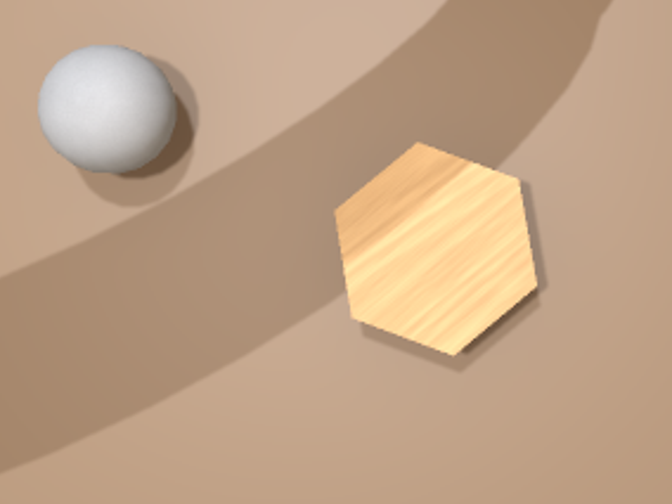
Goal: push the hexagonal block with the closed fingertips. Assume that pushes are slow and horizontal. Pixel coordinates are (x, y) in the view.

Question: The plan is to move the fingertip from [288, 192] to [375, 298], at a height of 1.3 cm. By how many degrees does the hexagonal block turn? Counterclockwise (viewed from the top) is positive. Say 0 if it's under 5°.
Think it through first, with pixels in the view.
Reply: In the view, it goes mostly down.
The center of mass is at [436, 248].
The push's line passes left of the center of mass.
Pushing down, left of the center of mass, turns it counterclockwise.
Answer: 19
